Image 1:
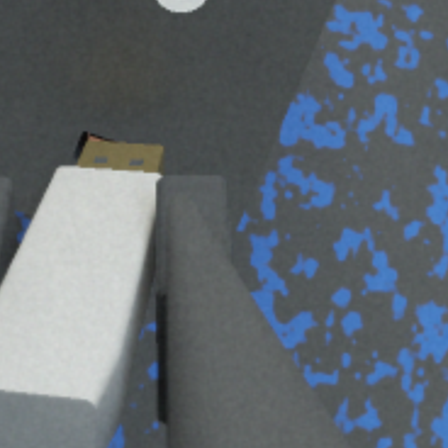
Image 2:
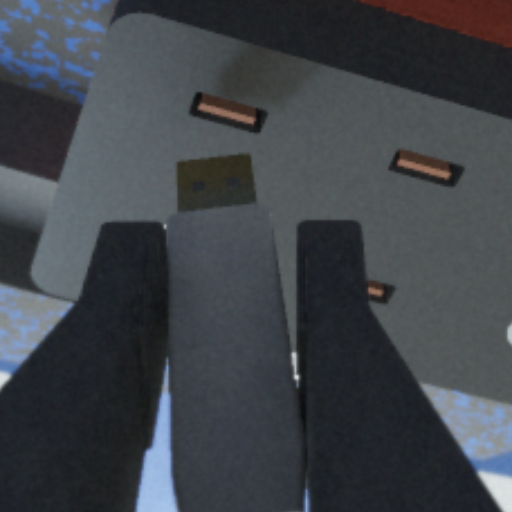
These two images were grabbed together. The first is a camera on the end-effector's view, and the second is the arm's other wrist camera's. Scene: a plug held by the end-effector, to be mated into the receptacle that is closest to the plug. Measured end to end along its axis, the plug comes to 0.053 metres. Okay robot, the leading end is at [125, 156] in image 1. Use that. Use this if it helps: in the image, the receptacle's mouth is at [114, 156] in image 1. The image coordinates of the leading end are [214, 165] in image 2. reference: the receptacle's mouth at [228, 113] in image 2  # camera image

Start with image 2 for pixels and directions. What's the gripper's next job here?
Swing the plug's back end 9° to the left and 3° nearer to the camera, pivoting on its leading end. Twist it 20° clockwise, as seen from its back end. Move the plug 1.4 mm to the right and 4.9 mm nearer to the camera. Then push it straight in.
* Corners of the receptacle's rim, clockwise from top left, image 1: [82, 130], [157, 154], [146, 182], [71, 158]
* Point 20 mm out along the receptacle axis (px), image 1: [108, 239]
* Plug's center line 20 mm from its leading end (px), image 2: [223, 274]
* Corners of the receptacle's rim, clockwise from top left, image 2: [196, 90], [269, 111], [259, 134], [187, 114]
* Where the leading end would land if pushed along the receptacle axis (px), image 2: [217, 135]
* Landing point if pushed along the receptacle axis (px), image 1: [127, 130]
